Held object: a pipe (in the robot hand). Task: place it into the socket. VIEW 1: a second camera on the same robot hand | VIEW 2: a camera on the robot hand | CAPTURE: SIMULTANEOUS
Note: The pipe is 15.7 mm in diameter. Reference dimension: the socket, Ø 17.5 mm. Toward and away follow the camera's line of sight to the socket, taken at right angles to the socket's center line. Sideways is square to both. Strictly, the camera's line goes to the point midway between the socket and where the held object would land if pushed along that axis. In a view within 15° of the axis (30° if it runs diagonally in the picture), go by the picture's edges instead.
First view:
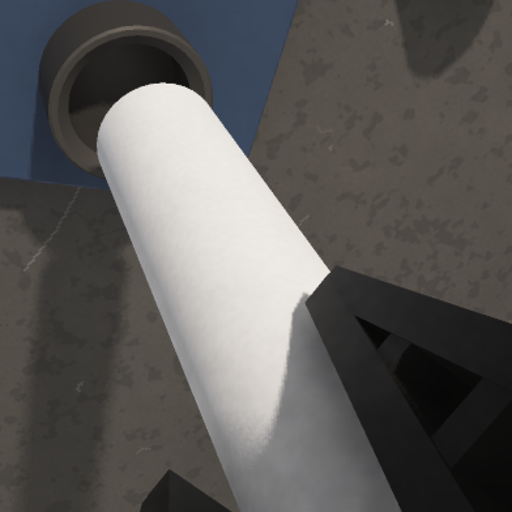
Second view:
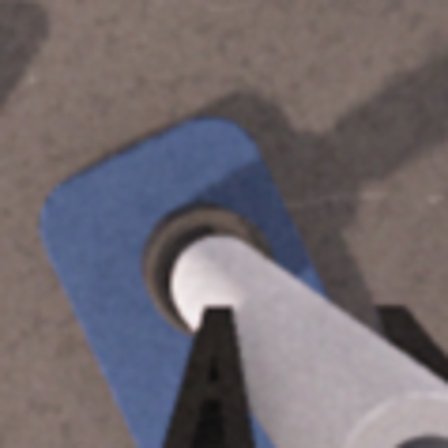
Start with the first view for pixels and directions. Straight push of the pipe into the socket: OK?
Not yet. Shift the pipe 0.08 cm left. Then slide it straight in.
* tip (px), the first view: (157, 141)
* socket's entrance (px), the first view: (132, 108)
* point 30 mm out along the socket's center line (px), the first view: (188, 214)
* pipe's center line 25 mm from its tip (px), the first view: (214, 242)
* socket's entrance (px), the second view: (212, 273)
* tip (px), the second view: (219, 283)
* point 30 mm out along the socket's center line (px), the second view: (245, 305)
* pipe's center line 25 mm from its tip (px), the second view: (248, 312)
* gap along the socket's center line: 1.19 cm
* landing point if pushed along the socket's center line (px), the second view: (208, 272)
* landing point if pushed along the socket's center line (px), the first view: (138, 104)

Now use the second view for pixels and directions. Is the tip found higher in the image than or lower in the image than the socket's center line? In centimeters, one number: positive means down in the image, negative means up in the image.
-0.03

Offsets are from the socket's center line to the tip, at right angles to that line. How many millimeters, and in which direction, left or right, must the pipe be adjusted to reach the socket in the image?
0.8 mm, right
